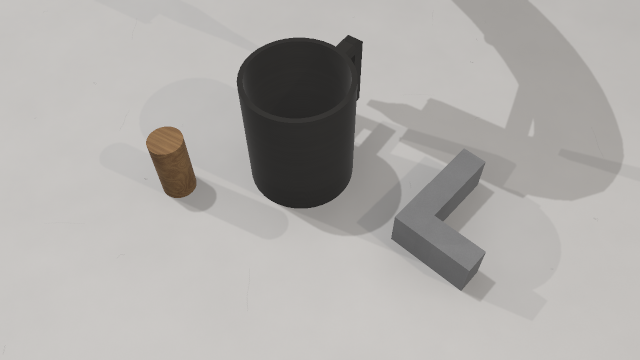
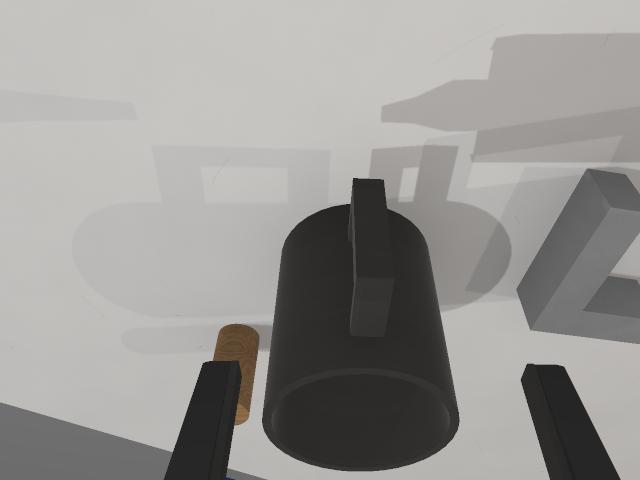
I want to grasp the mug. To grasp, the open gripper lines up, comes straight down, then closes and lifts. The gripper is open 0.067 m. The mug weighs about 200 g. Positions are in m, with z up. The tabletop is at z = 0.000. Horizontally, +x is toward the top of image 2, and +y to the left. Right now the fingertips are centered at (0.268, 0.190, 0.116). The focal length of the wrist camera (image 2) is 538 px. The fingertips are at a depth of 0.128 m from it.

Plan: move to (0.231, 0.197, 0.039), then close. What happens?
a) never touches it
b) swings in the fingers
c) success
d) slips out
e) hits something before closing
c
